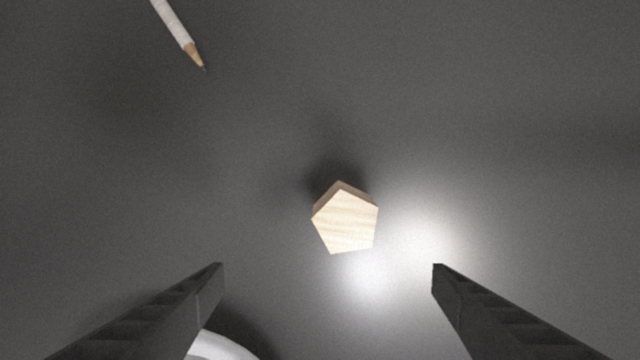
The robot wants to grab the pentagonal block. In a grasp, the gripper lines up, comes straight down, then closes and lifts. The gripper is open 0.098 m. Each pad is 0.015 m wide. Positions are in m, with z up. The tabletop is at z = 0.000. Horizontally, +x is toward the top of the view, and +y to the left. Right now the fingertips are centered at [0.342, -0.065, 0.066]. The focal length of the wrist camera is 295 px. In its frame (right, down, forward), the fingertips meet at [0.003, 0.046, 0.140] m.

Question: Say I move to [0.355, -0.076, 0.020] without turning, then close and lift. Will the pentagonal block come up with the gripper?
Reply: Yes.

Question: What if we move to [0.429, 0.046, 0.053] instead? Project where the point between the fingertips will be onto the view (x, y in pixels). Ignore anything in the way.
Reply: [96, 91]

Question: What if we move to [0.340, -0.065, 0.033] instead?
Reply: [327, 252]

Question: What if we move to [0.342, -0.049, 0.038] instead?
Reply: [299, 253]

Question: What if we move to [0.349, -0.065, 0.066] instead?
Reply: [327, 262]
